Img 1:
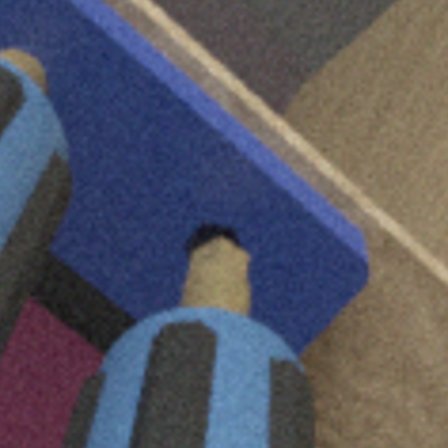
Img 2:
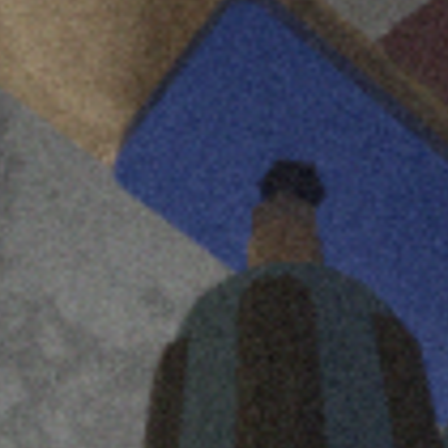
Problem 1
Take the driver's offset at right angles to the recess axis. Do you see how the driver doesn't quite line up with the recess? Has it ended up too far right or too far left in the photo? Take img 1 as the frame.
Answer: It's ended up too far right.

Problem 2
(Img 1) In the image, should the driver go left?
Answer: Yes

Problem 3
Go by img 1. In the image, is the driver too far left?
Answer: No

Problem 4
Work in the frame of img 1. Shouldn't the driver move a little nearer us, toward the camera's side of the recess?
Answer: No

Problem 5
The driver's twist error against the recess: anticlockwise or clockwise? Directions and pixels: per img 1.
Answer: The twist error is clockwise.
